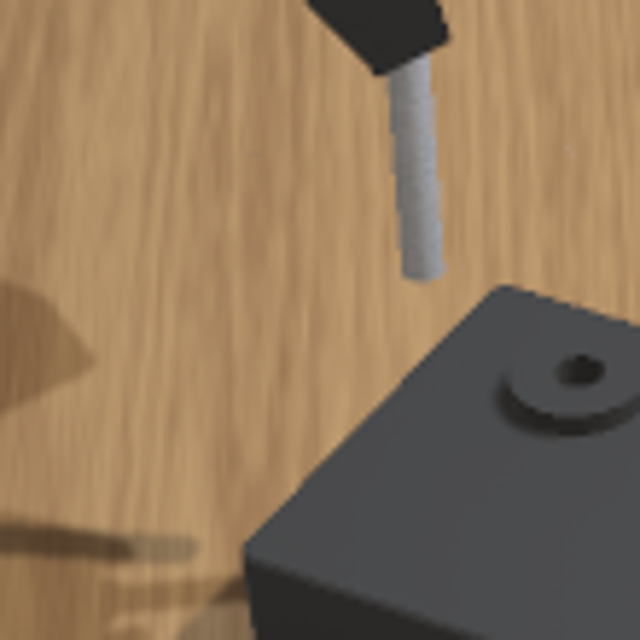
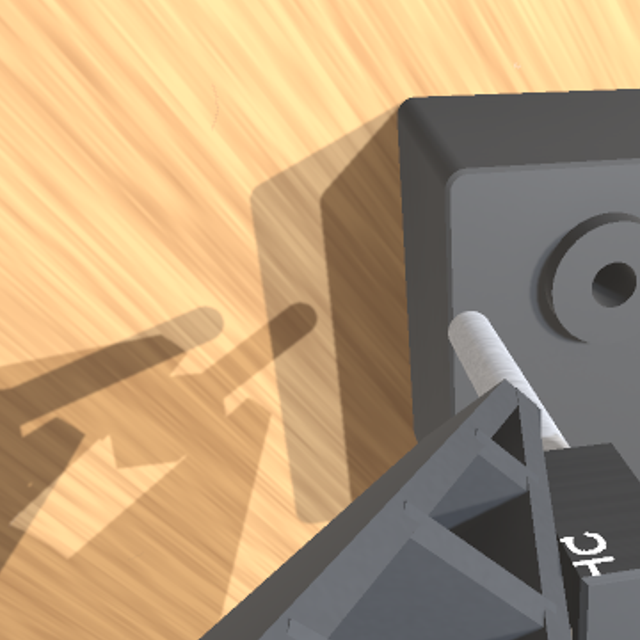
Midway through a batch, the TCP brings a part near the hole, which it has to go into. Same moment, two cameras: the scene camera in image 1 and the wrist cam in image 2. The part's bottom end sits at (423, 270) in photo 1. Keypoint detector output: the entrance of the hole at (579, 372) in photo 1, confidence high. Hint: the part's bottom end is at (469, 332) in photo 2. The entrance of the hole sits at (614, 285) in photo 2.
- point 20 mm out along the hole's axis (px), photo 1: (567, 250)
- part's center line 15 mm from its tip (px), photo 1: (415, 172)
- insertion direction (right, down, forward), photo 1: [0.02, 0.80, 0.60]
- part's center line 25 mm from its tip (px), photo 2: (517, 414)
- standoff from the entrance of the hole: 9.2 mm
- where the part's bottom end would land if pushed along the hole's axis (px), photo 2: (453, 301)
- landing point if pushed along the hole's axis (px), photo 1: (429, 325)
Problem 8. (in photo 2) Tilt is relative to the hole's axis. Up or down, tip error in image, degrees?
Down 6°
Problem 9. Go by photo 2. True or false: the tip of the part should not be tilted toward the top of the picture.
False
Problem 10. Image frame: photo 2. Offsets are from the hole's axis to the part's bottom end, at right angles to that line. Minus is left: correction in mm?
23.1 mm
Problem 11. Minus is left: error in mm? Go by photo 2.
-23.1 mm
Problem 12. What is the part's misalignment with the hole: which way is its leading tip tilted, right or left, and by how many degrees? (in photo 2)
Right, 2 degrees
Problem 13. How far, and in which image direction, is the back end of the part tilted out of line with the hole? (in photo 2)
2° to the left
